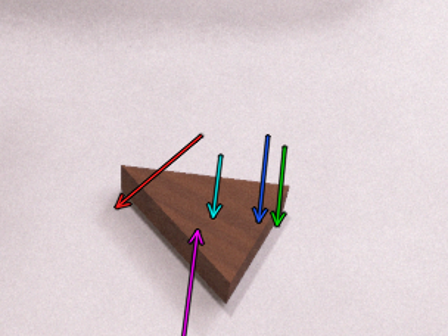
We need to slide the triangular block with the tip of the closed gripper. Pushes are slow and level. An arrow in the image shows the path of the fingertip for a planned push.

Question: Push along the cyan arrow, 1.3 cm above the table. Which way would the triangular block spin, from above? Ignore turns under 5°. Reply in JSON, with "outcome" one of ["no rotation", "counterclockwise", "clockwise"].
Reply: {"outcome": "no rotation"}
